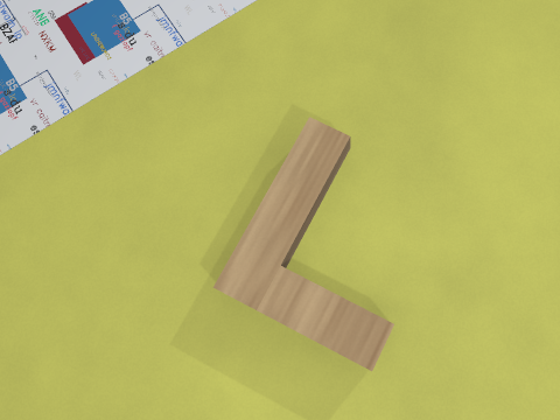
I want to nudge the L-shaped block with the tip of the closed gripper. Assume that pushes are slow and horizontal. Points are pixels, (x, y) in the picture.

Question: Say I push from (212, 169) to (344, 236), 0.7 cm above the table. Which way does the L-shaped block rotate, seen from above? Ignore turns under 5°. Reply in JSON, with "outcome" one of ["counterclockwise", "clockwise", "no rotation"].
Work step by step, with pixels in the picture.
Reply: In the picture, it goes mostly right.
The center of mass is at (301, 251).
The push's line passes above the center of mass.
Pushing right, above the center of mass, turns it clockwise.
Answer: {"outcome": "clockwise"}
